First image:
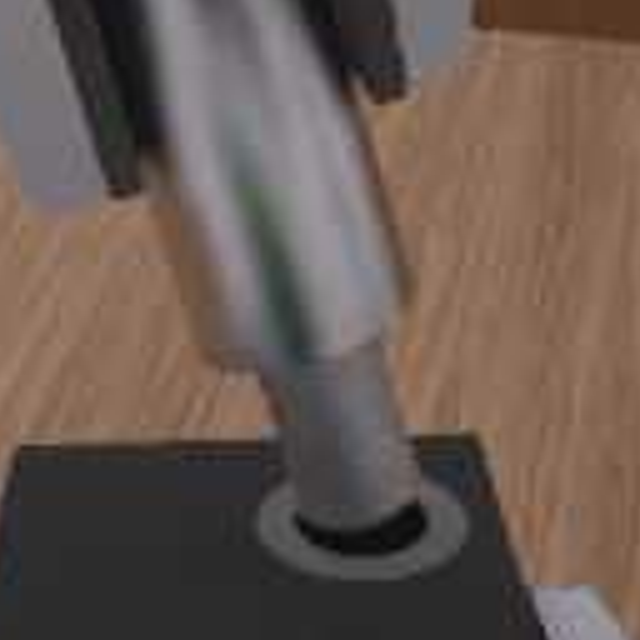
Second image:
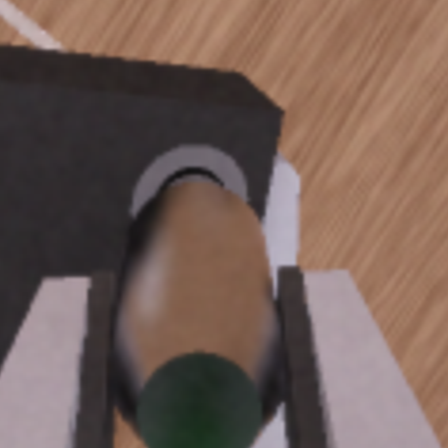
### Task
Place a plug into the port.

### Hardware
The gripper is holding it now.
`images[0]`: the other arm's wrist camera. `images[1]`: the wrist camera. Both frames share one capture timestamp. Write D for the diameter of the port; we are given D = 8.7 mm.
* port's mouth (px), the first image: (361, 520)
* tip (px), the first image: (365, 507)
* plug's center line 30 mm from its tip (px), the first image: (230, 80)
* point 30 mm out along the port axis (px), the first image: (360, 77)
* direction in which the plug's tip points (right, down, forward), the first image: [0.29, 0.94, 0.20]
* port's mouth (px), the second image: (190, 204)
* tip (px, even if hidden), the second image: (194, 207)
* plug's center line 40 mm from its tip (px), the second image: (198, 370)
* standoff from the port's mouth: 0.9 mm
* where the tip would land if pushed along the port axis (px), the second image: (192, 204)
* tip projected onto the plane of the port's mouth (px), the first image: (365, 520)
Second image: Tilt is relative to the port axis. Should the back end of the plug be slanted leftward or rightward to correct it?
It should be slanted rightward.
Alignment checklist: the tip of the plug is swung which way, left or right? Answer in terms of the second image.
right
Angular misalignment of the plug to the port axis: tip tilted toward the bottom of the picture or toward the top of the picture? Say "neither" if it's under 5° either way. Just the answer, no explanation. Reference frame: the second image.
neither
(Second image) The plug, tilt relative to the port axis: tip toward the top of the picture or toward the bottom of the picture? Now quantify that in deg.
down, 4°
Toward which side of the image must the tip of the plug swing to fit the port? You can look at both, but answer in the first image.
Left
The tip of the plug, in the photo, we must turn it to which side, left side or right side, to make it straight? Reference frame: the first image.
left
